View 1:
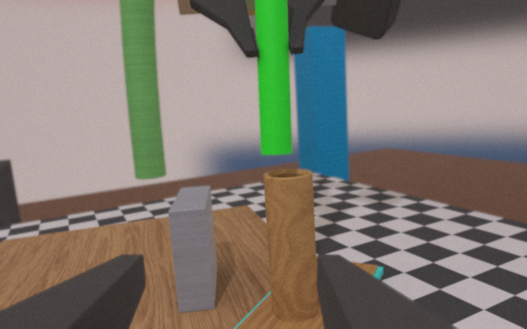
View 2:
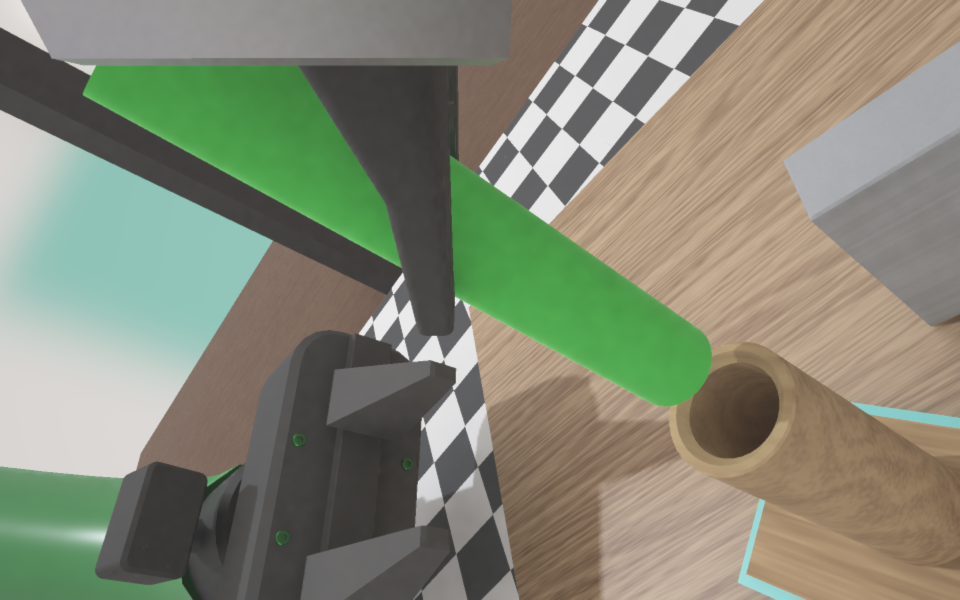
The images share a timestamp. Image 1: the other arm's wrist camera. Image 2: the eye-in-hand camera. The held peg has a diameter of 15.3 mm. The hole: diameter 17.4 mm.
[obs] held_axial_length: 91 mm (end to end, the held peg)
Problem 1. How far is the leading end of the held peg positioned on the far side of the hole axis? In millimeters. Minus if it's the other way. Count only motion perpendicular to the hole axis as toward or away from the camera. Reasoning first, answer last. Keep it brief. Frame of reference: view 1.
View 1: tip at (276, 153), hole at (287, 173)
View 2: tip at (671, 364), hole at (726, 406)
Let g be the gap along the axis, d the offset away from view 1's camera, and s the offset to the right in view 1
s ≈ -4.9 mm
In view 1 it looks 10.1 mm out along the axis: 0.98 g + 0.19 d = 10.1
In view 2 it looks 10.9 mm out along the axis: 0.62 g - 0.59 d - 0.52 s = 10.9
Solving: g = 10.8 mm, d = -2.8 mm
Final answer: -2.8

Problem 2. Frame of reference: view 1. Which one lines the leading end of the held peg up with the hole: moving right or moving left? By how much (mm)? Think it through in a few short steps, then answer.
Tip at (276, 153), hole at (287, 173)
Gap along the axis ≈ 10.8 mm
Pushed straight in, it lands at (277, 174)
Its miss has a component of 9.9 px left
Scale that way ≈ 2.01 px/mm
Offset = 9.9 / 2.01 = 4.9 mm
Final answer: Right, 4.9 mm

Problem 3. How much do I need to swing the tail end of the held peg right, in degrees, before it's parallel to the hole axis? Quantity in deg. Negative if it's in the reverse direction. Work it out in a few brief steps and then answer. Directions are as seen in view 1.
Tip at (276, 153)
50 mm back along its center line: (272, 48)
If it were straight, that would be at (270, 47)
The difference has a component of 2.3 px right
At about 2.12 px/mm, that's 2.3 / 2.12 = 1.1 mm
Its tail end leans asin(1.1 / 50) = 1° that way, so its tip points left
Final answer: -1

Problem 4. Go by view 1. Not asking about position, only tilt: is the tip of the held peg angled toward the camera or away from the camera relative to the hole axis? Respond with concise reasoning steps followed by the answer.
If it were straight, the held peg would be seen about 82° from end-on
It's seen about 86° from end-on
Its tail end leans 86 - 82 = 4° away from the camera, so its tip points toward the camera
Final answer: Toward
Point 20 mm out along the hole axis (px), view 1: (285, 133)
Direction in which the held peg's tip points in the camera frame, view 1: [0.04, 0.99, 0.10]
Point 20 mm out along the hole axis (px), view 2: (651, 365)
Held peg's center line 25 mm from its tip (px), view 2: (576, 305)
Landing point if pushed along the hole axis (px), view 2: (709, 385)

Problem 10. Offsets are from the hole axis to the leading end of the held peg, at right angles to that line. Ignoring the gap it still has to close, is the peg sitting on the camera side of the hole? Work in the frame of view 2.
No

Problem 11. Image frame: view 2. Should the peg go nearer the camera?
Yes
